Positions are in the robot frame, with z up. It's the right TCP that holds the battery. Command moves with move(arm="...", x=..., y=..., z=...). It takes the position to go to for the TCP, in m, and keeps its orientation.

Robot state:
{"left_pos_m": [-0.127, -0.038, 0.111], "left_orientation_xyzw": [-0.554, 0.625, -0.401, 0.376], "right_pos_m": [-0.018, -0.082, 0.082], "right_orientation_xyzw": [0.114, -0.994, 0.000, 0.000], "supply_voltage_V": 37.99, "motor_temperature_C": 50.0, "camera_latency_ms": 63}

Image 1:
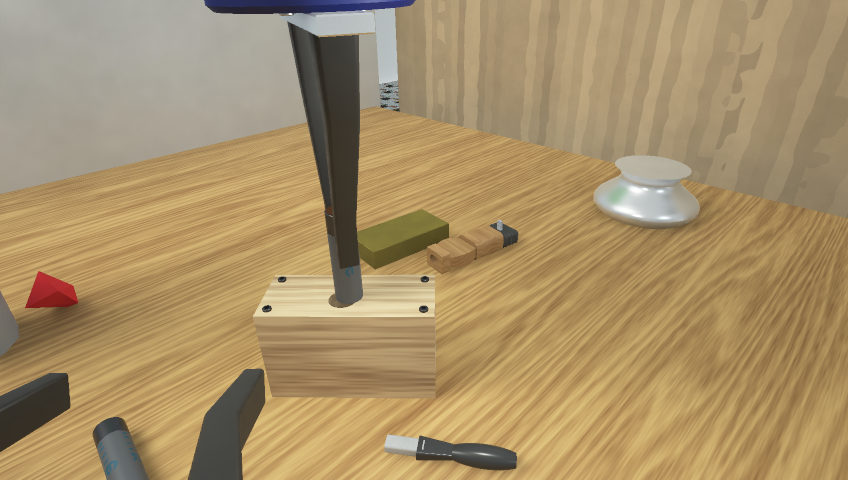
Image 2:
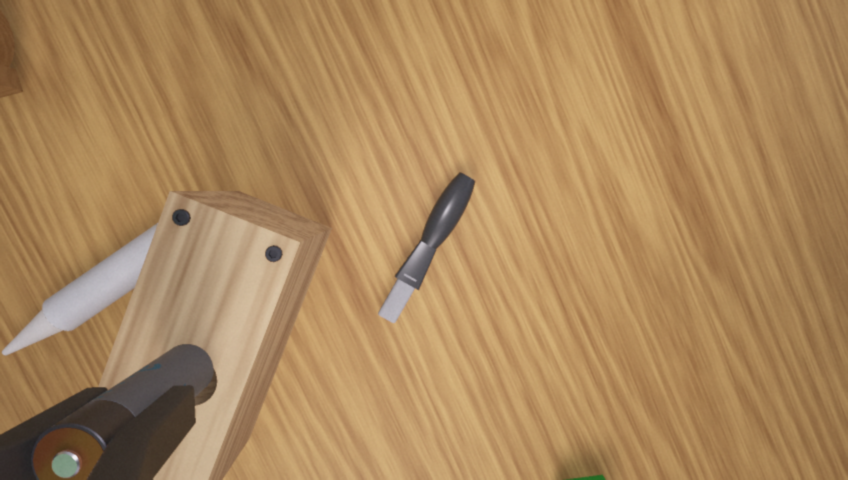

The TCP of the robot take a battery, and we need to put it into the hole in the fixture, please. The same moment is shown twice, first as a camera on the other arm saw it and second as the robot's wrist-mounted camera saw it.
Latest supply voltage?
37.99 V
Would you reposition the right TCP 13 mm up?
move(arm="right", x=-0.018, y=-0.082, z=0.095)
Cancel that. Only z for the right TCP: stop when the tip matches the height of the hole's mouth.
move(arm="right", x=-0.018, y=-0.082, z=0.081)
